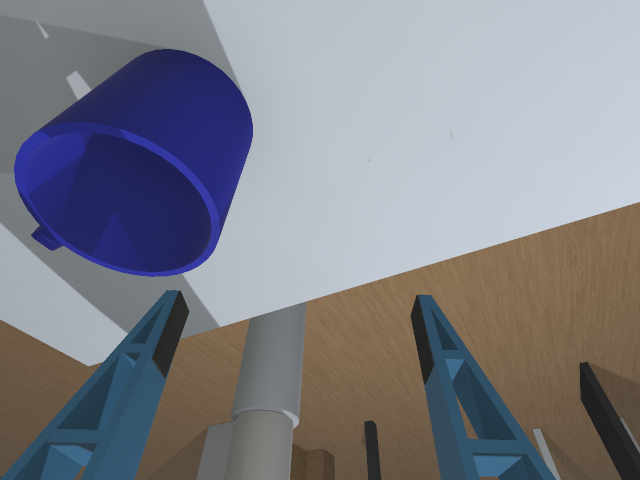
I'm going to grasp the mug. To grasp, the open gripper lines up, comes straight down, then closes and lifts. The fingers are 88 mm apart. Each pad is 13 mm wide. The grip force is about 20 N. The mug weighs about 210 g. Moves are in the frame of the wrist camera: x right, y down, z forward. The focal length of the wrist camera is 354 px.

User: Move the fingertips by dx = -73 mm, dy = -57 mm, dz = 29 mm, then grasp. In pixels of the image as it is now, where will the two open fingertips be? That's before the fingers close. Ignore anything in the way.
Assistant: (53, 168) and (239, 171)

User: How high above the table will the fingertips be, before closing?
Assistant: 54 mm

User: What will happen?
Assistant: It's held firmly, and lifts cleanly.

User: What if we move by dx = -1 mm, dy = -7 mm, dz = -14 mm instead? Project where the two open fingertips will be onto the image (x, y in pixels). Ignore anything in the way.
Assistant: (167, 286) and (421, 291)

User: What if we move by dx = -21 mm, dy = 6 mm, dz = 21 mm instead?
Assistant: (155, 307) and (352, 310)

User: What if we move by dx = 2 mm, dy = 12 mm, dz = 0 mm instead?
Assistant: (190, 332) and (418, 337)

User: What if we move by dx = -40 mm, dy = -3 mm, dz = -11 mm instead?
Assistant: (60, 297) and (308, 301)
